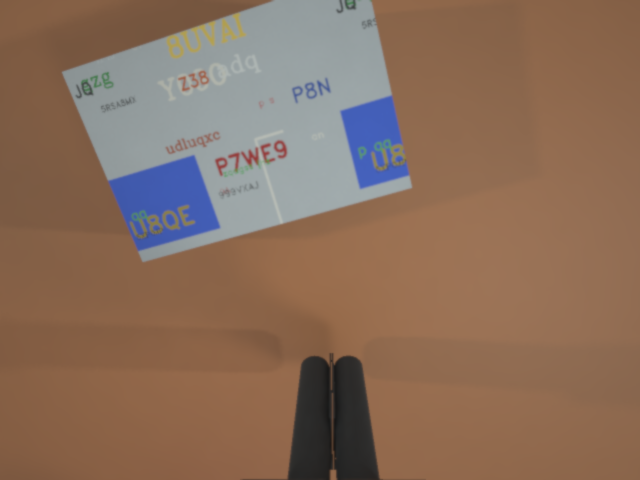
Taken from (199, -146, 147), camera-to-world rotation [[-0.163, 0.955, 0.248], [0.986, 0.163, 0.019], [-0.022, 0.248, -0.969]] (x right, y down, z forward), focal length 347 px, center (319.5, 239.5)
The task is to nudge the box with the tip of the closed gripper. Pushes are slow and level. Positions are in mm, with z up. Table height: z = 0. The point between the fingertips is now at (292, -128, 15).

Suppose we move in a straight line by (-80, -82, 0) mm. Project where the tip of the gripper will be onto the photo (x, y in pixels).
(151, 157)

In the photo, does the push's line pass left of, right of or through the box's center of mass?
Left of it

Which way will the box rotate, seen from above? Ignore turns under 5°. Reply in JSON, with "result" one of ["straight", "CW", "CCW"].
{"result": "CW"}

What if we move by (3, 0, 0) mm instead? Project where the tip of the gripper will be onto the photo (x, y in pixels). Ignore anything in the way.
(330, 381)

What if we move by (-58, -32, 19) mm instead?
(267, 248)

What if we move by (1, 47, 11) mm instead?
(443, 411)

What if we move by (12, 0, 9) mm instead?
(327, 412)

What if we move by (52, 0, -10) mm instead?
(313, 451)

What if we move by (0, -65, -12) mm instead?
(193, 338)
